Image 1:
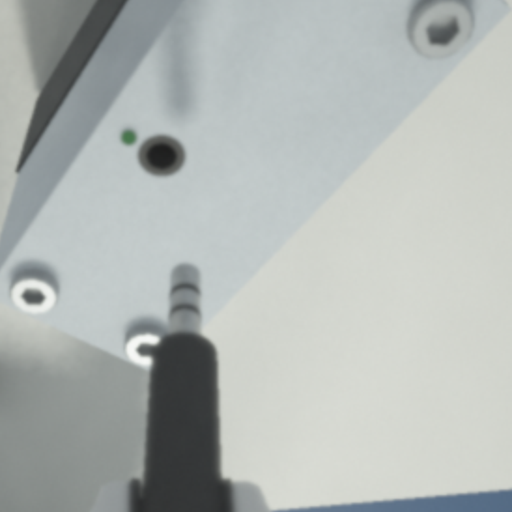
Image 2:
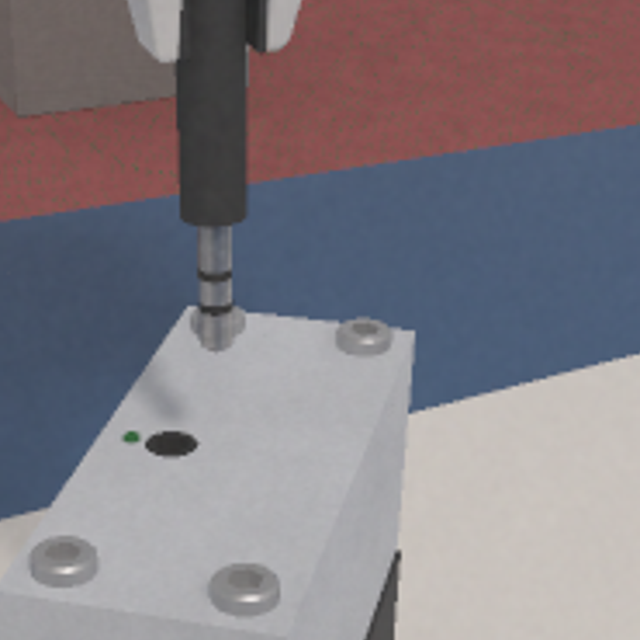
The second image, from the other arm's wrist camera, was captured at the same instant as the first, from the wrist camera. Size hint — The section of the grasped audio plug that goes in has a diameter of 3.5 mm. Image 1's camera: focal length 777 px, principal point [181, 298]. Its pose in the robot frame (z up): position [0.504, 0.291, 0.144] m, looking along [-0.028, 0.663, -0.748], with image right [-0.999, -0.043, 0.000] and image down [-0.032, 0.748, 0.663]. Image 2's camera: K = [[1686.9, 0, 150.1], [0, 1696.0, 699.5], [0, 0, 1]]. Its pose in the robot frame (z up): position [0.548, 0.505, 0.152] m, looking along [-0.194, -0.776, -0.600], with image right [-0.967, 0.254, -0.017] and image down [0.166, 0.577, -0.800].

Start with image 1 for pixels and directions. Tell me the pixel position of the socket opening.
[161, 156]
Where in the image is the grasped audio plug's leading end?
[185, 272]
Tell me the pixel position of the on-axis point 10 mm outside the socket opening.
[159, 202]
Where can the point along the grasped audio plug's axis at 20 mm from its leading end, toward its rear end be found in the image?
[183, 399]
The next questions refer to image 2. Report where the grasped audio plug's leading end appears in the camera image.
[216, 347]
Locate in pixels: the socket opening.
[171, 444]
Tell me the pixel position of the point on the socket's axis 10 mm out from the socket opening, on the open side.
[170, 362]
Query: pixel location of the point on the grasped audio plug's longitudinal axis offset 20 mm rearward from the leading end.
[212, 155]
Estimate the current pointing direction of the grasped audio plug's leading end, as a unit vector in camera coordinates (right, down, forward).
[0.04, 0.82, 0.57]
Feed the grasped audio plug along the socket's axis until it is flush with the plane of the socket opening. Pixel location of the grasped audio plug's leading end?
[215, 468]
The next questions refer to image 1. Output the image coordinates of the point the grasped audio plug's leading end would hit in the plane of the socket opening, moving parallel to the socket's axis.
[185, 201]
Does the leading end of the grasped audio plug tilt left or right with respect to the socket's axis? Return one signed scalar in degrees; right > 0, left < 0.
+1
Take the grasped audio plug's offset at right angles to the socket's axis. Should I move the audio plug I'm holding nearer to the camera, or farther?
I should move it nearer.
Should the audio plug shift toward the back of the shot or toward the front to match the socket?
Toward the front
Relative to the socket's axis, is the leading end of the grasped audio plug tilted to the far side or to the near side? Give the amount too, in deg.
2° to the far side
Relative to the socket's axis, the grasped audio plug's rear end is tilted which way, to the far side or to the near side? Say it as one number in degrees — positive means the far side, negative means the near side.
-2
